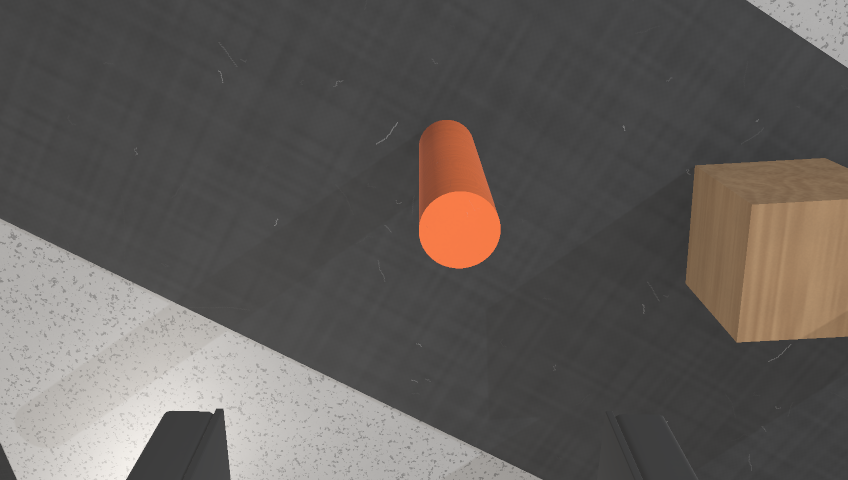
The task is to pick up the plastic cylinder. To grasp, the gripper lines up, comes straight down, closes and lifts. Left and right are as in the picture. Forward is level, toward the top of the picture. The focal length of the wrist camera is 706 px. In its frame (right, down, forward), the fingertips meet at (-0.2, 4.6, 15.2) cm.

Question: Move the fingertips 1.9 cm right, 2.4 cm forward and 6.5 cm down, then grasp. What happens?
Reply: The fingers miss it, and close on air.

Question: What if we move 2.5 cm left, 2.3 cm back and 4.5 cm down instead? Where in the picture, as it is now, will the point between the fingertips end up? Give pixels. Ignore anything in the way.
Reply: (327, 421)

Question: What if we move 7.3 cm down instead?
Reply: (416, 305)

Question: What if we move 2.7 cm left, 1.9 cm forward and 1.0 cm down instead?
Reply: (289, 353)

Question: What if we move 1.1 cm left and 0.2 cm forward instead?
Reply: (364, 447)

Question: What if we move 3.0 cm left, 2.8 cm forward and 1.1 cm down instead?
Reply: (274, 314)

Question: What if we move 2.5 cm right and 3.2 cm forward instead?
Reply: (537, 318)
